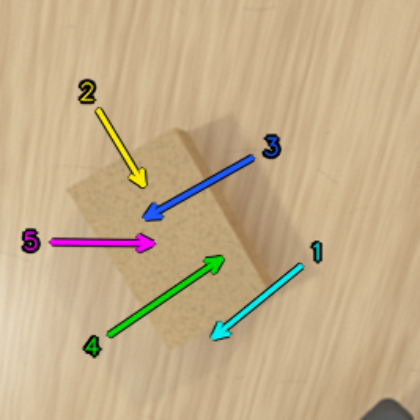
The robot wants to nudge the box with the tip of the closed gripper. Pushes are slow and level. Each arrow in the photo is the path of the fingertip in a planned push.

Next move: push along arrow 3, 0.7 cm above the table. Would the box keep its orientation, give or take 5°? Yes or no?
No
